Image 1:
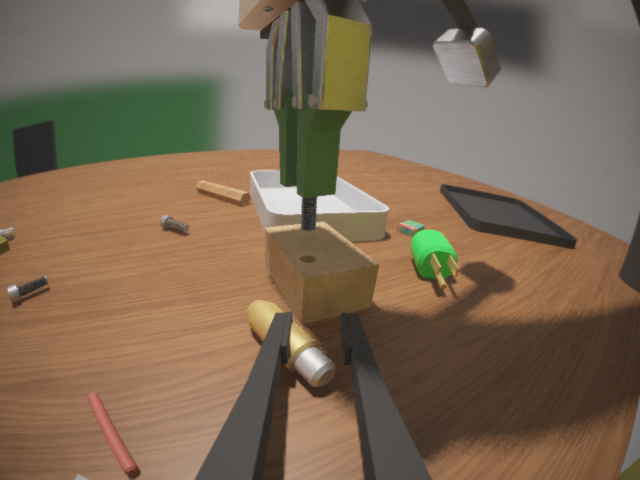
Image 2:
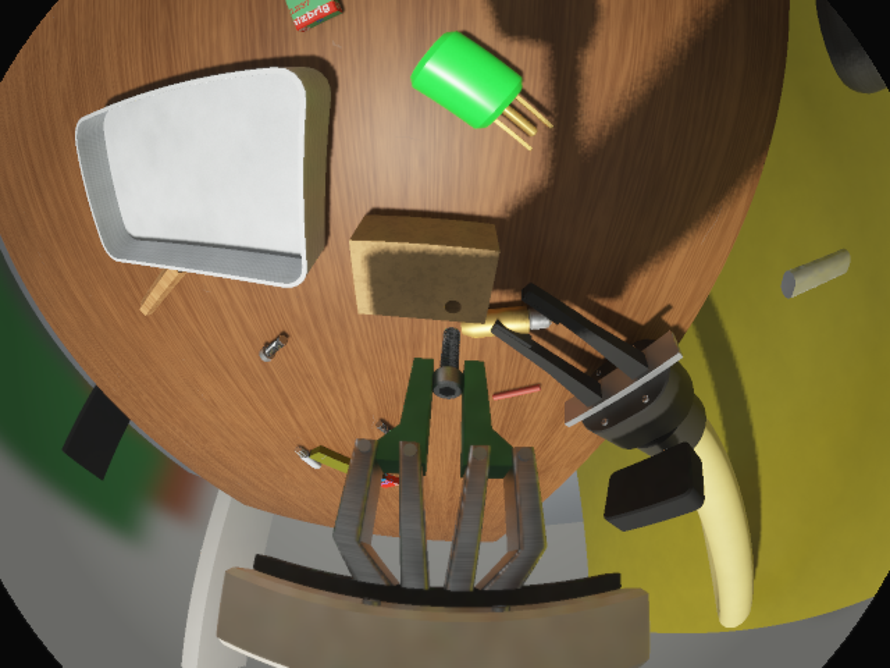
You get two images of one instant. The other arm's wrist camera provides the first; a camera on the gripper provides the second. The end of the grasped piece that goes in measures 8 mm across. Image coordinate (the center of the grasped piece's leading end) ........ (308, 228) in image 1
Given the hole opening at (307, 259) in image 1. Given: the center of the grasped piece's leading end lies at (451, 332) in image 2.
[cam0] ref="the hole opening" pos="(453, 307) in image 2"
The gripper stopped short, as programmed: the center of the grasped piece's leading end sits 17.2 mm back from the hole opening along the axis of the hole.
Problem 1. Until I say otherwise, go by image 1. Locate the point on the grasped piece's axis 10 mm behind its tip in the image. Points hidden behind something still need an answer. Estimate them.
(308, 209)
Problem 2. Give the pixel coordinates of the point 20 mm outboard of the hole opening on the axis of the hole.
(310, 223)
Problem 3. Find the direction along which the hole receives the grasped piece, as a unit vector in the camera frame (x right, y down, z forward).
[-0.07, 0.91, 0.40]
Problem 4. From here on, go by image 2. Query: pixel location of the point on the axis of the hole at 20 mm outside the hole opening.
(451, 335)
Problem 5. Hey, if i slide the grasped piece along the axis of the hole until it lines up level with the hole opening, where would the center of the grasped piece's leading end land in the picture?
(452, 308)
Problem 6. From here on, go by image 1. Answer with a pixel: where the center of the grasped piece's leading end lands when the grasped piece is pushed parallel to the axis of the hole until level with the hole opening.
(306, 259)
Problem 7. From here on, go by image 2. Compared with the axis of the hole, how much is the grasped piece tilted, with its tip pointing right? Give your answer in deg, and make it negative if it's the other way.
1
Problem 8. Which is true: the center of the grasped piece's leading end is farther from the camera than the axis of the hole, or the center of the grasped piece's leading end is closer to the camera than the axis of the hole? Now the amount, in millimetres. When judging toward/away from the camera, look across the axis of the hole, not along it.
farther, 0.9 mm
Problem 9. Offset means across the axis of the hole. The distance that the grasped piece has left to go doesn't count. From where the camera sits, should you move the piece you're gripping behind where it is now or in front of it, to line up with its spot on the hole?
In front
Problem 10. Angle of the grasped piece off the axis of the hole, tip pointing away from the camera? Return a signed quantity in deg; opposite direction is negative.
-1
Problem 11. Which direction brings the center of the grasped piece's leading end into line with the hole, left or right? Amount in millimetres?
right, 0.1 mm
